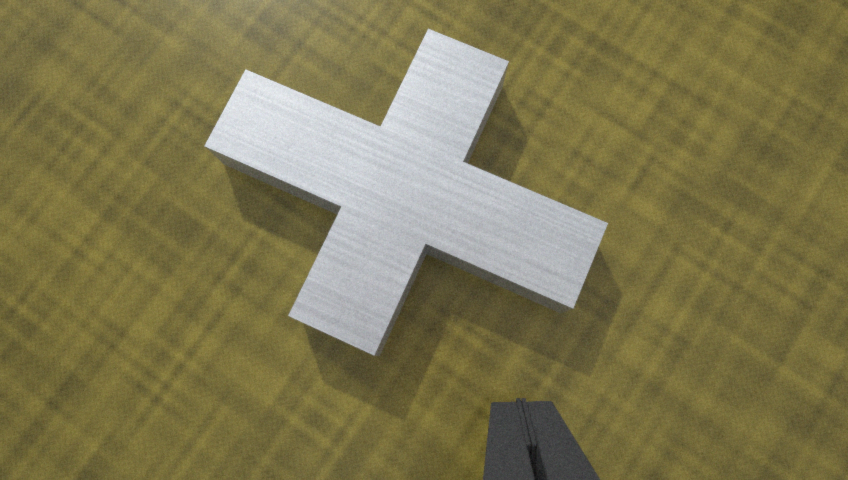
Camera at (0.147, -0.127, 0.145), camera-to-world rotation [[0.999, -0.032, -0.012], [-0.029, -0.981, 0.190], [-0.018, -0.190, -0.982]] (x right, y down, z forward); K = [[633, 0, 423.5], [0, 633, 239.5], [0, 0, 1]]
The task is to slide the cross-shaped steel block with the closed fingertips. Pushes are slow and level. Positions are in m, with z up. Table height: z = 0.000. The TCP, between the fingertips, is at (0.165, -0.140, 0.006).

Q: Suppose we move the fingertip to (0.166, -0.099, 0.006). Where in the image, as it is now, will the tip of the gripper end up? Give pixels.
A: (516, 232)

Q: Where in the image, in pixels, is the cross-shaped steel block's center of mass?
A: (404, 192)

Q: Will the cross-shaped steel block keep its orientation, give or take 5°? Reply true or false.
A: false

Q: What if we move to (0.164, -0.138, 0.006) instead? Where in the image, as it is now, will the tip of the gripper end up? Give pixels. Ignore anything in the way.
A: (517, 412)

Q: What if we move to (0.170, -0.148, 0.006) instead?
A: (545, 463)
